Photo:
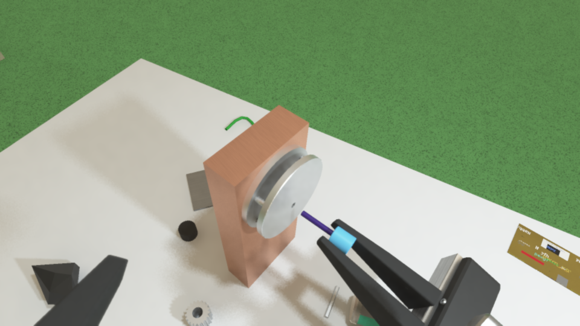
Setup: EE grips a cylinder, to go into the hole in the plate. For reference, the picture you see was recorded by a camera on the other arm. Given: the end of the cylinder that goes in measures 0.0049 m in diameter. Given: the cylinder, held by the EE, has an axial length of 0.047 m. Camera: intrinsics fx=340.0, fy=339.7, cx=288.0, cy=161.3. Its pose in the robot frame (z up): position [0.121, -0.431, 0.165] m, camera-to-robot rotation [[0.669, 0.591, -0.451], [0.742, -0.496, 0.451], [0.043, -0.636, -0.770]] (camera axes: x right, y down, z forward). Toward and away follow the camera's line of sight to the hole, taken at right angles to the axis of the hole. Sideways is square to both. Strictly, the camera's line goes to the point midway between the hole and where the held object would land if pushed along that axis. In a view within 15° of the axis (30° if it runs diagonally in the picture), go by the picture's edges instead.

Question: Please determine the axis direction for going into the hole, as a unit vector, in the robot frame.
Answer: [-0.99, -0.15, 0.00]

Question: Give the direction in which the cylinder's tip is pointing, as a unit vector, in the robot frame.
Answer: [-0.98, -0.20, 0.07]

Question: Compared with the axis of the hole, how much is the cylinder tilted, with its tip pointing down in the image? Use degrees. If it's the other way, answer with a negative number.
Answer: +1

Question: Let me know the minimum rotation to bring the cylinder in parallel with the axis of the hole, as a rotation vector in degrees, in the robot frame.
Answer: [1, -4, -3]

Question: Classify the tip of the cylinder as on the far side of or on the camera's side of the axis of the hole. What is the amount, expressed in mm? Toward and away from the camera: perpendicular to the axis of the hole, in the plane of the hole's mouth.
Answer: Can't tell exactly from this view: somewhere between 5 mm to the camera's side and 7 mm to the far side. I'd look again from closer, or from another side.
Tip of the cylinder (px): [302, 212]
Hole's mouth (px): [293, 205]
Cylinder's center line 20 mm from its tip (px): [322, 226]
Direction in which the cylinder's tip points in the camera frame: [-0.80, -0.52, 0.30]
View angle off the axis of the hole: 73 degrees
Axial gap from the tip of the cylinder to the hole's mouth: 9 mm
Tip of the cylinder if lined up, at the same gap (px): [302, 211]
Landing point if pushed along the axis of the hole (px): [293, 206]
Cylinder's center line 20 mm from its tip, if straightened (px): [321, 226]
